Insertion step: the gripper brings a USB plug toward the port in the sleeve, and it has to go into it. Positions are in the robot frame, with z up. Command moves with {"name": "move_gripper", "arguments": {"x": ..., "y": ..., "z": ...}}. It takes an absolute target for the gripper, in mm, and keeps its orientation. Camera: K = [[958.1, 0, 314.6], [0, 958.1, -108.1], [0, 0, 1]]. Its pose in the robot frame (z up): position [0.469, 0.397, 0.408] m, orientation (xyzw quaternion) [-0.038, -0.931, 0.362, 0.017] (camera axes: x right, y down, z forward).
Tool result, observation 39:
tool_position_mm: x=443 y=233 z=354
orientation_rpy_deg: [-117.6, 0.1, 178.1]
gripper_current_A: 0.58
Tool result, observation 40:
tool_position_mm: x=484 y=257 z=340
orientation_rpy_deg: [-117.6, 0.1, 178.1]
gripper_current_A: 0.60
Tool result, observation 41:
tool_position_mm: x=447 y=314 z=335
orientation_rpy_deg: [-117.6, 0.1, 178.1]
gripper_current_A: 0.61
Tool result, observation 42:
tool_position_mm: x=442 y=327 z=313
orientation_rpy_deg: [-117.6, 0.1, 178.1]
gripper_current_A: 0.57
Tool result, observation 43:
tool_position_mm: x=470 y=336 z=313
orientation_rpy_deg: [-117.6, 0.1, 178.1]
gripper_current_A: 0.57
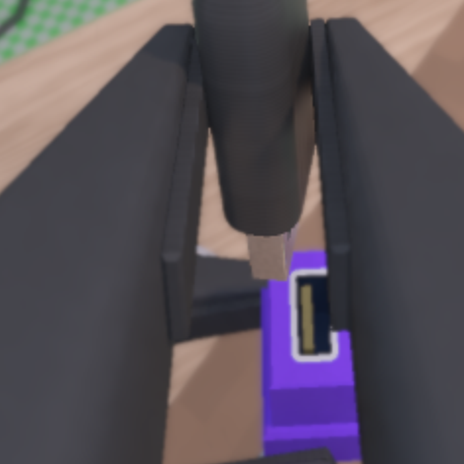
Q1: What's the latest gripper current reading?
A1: 0.57 A
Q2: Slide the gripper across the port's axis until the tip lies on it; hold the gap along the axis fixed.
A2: {"name": "move_gripper", "arguments": {"x": 465, "y": 331, "z": 312}}
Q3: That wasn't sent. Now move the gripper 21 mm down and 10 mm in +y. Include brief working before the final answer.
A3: Now at x=470 y=336 z=313
Move by x=0 y=10 z=-21
x: 470 + 0 = 470
y: 336 + 10 = 346
z: 313 - 21 = 292
Answer: {"name": "move_gripper", "arguments": {"x": 470, "y": 346, "z": 292}}
